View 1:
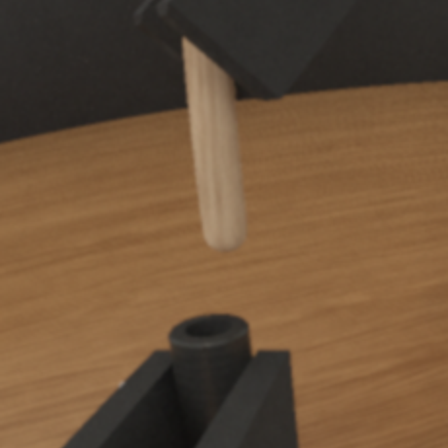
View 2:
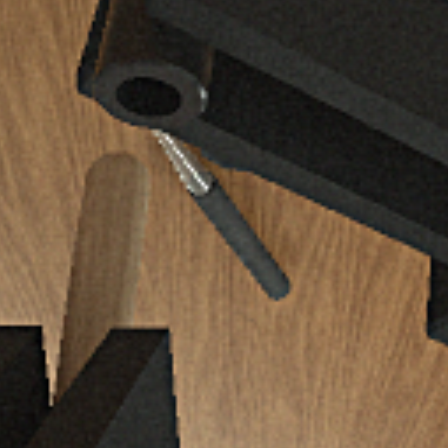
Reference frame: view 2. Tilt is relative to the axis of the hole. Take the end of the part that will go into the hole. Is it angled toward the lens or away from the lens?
Toward the lens

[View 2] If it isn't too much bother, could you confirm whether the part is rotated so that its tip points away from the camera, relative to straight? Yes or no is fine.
No

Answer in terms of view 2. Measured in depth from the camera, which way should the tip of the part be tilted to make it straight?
Away from the camera

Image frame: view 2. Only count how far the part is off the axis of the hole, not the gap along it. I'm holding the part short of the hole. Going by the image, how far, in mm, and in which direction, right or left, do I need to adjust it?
2 mm, right

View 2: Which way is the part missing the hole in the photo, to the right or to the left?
It's missing it to the left.

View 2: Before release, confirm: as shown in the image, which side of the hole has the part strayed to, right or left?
Left

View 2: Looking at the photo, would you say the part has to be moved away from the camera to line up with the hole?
Yes

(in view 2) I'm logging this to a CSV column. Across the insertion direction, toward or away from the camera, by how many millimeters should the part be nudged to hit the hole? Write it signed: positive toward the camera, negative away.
-4
